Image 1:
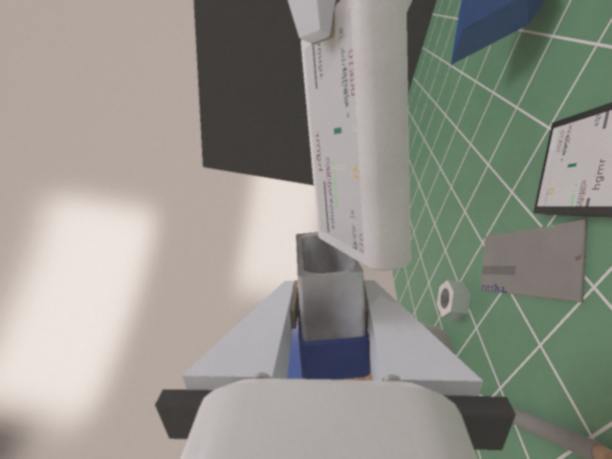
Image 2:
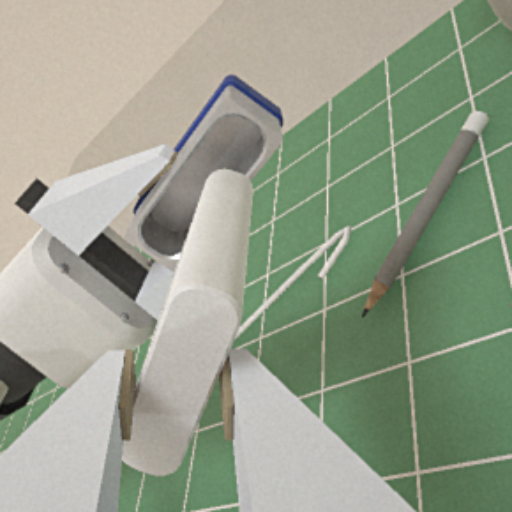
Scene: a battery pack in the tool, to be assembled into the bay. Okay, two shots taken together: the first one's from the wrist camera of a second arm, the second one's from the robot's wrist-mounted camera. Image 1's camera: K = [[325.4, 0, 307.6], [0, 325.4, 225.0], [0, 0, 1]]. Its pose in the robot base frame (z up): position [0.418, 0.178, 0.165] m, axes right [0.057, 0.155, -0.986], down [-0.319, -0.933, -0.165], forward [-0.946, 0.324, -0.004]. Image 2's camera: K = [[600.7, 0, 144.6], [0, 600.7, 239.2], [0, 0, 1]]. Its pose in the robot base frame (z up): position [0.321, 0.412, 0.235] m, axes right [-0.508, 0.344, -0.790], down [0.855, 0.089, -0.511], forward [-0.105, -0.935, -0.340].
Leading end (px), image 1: (357, 248)
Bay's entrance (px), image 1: (322, 248)
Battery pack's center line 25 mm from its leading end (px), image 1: (354, 188)
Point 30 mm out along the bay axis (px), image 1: (318, 183)
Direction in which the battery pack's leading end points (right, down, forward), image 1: [0.09, 0.97, 0.24]
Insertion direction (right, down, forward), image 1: [0.07, 0.97, 0.22]
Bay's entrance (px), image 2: (199, 191)
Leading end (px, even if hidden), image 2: (209, 242)
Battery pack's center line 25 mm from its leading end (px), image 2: (201, 272)
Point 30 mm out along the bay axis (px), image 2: (191, 222)
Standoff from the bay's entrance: 2.9 mm
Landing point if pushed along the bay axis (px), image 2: (209, 238)
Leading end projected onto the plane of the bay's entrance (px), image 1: (358, 254)
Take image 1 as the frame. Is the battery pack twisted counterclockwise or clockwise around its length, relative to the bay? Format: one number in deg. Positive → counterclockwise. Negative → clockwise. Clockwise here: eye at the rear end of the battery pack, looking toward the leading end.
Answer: 18
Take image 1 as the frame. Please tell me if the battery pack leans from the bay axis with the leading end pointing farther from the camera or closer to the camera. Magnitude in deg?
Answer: 1° farther
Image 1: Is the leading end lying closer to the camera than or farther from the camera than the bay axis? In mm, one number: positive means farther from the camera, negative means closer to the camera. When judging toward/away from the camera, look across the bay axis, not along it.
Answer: -10.8
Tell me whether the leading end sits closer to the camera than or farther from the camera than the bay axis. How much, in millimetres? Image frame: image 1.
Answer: 10.8 mm closer
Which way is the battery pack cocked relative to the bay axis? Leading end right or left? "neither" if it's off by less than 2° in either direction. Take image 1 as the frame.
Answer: neither
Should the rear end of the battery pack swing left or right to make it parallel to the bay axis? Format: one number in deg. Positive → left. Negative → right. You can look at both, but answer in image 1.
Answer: -1
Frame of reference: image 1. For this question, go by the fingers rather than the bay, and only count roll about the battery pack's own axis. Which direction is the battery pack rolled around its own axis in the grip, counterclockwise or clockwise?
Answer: Clockwise
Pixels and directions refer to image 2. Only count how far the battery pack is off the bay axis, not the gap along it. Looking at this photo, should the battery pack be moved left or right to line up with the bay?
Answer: It should be moved left.
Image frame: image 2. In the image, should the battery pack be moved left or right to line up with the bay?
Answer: Left
